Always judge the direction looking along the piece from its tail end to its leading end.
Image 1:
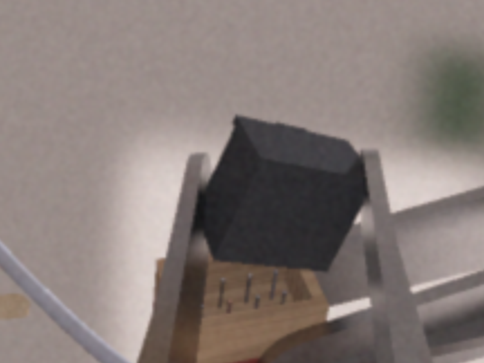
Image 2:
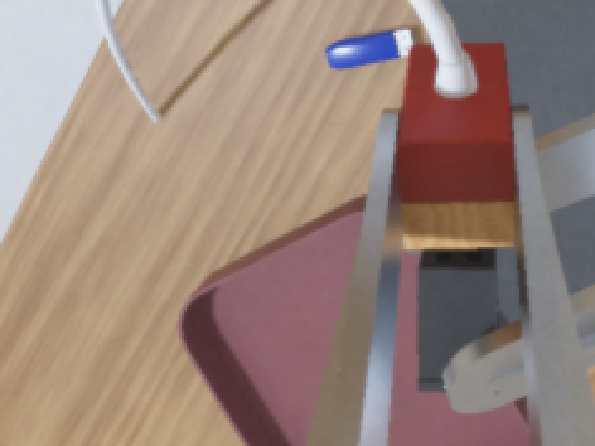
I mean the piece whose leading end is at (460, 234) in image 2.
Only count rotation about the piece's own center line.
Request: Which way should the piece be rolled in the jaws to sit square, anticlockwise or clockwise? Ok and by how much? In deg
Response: 24.8° clockwise
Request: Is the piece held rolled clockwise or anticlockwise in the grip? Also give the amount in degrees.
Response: 24.8° anticlockwise
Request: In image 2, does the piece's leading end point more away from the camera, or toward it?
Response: toward
